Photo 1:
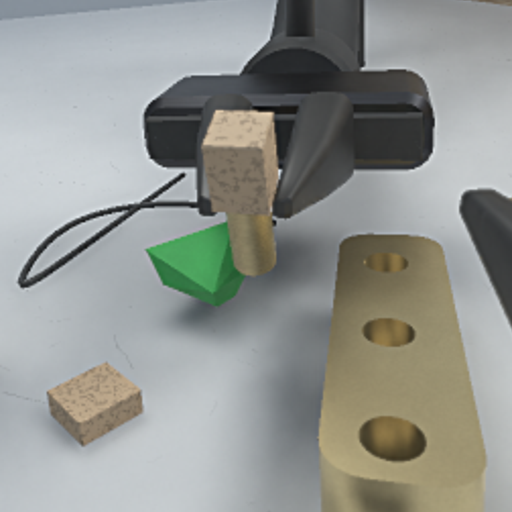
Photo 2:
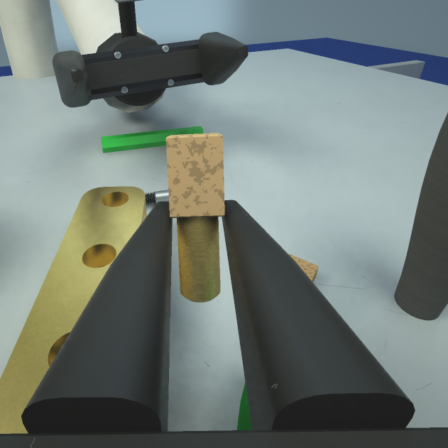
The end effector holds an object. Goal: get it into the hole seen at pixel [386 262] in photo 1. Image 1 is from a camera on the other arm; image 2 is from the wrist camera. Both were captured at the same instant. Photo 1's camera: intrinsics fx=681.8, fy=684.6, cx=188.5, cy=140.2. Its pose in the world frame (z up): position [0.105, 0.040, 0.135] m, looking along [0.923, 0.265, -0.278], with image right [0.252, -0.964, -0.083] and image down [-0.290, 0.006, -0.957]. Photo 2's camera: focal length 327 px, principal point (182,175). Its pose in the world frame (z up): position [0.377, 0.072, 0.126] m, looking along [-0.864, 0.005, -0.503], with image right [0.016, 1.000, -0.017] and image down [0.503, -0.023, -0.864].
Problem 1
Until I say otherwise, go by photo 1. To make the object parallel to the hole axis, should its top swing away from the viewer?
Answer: Yes
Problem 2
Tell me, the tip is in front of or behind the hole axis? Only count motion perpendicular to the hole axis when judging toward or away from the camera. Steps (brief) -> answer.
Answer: Photo 1: tip at (255,262), hole at (386,262)
Photo 2: tip at (200,294), hole at (72,351)
Let g be the gap along the axis, d the offset away from photo 1's camera, and s the offset to the right in photo 1
s ≈ -41.7 mm
In photo 1 it looks -1.9 mm out along the axis: 0.89 g + 0.44 d + 0.04 s = -1.9
In photo 2 it looks -2.1 mm out along the axis: 0.58 g - 0.74 d + 0.34 s = -2.1
Solving: g = 5.6 mm, d = -11.9 mm
=> In front
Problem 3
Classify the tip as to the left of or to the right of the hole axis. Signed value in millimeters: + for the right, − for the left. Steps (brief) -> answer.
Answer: Tip at (255,262), hole at (386,262)
Gap along the axis ≈ 5.9 mm
Pushed straight in, it lands at (256,279)
Its miss has a component of 130.5 px to the left
Scale that way ≈ 3.13 px/mm
Offset = 130.5 / 3.13 = 41.7 mm
=> -41.7
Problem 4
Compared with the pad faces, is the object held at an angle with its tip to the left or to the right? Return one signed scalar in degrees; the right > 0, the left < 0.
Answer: -2
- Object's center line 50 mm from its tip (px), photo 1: (239,139)
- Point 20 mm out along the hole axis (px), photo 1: (386,205)
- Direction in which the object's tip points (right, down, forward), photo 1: [0.15, 0.78, 0.61]
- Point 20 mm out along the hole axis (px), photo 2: (58,308)
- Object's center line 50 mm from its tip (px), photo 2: (194,147)
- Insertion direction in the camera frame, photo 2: [0.02, 0.86, 0.50]
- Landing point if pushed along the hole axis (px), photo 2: (200,305)
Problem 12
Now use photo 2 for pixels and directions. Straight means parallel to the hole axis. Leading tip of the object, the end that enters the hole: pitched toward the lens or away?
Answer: Toward the lens
